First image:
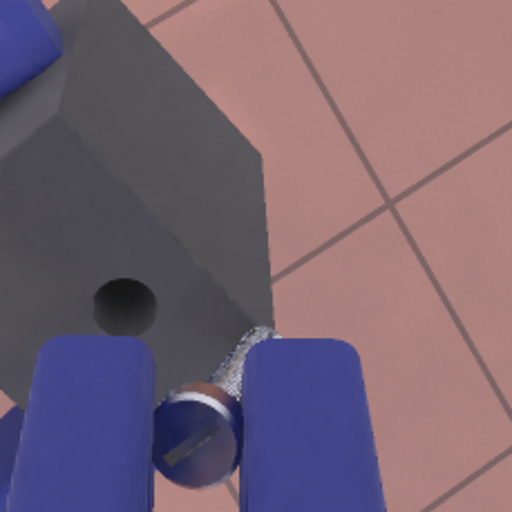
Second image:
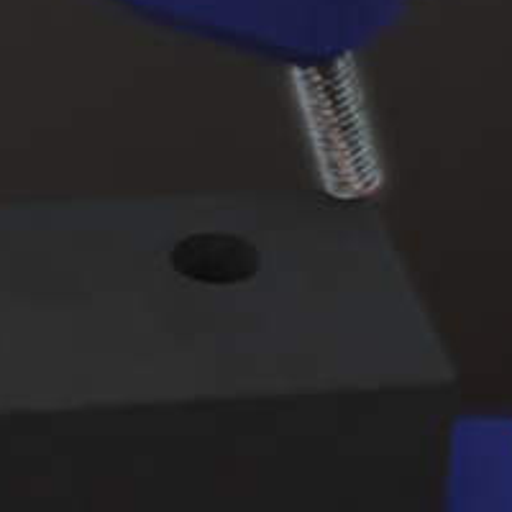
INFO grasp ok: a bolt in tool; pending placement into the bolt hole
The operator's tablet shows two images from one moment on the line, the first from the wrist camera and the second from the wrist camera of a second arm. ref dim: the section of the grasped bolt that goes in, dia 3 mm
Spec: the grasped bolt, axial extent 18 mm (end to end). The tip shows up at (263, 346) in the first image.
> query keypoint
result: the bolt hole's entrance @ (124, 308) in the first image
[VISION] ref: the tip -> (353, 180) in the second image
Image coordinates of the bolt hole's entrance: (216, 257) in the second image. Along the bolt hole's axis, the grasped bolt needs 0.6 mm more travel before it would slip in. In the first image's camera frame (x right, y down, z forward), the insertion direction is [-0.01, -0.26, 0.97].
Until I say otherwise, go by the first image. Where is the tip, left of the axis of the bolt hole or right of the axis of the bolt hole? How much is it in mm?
right, 9.5 mm

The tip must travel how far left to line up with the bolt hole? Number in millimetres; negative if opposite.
9.5

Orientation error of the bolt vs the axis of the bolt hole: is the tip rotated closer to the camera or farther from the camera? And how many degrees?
farther, 11 deg

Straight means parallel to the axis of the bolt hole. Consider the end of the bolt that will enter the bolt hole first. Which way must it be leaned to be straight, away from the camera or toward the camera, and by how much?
Toward the camera, 11°

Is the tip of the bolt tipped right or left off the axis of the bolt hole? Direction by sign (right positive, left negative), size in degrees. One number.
15

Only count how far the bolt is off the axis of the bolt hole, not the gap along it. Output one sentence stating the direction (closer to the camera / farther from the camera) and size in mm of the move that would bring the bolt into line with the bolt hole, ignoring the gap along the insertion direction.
Move it 2.3 mm closer to the camera.

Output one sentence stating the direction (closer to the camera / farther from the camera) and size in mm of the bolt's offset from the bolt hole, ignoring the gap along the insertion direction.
The bolt is 2.3 mm farther from the camera.
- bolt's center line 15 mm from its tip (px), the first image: (206, 423)
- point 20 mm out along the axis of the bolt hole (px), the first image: (105, 478)
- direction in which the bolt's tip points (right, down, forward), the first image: [0.24, -0.06, 0.97]
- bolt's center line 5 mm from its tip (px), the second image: (332, 102)
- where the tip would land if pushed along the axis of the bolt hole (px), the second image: (352, 190)
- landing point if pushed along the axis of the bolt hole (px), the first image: (263, 341)
